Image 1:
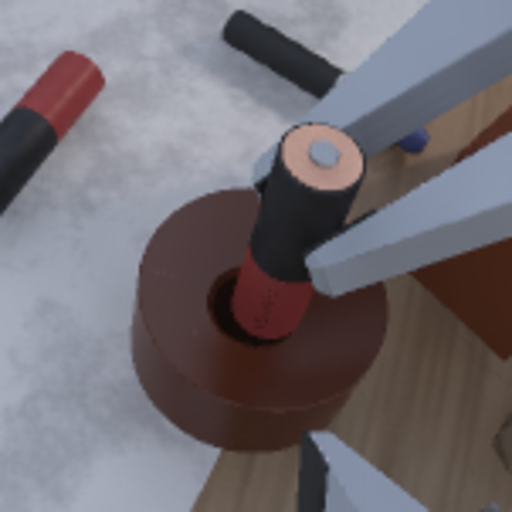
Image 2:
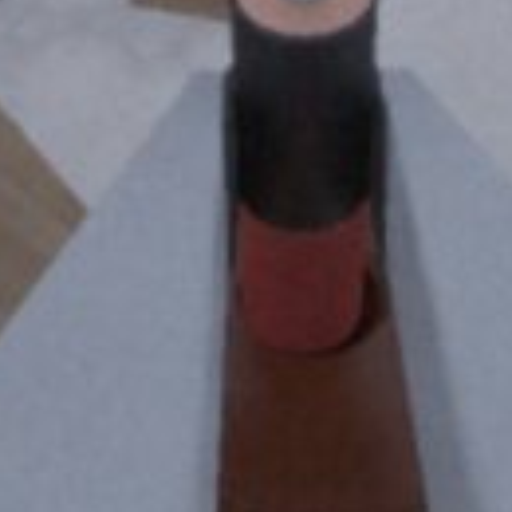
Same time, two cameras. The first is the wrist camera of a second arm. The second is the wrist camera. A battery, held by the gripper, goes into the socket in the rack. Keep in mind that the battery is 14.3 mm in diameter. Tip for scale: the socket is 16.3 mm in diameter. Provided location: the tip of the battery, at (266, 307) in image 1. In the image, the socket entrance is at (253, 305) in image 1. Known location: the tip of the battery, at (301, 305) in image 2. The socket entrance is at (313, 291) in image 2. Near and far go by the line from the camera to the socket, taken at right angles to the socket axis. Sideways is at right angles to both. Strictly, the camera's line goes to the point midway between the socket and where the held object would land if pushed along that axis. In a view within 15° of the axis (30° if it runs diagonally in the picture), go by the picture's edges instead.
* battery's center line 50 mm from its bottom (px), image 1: (322, 156)
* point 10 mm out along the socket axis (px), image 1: (262, 281)
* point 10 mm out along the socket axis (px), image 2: (314, 240)
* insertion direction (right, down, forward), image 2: [0.01, 0.71, 0.70]
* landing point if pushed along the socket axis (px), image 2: (301, 306)
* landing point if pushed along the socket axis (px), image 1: (266, 308)

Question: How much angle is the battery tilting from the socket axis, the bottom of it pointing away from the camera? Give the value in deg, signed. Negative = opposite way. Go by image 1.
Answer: 0.3

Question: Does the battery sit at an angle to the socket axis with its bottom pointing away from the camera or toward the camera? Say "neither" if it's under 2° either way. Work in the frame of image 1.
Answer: neither
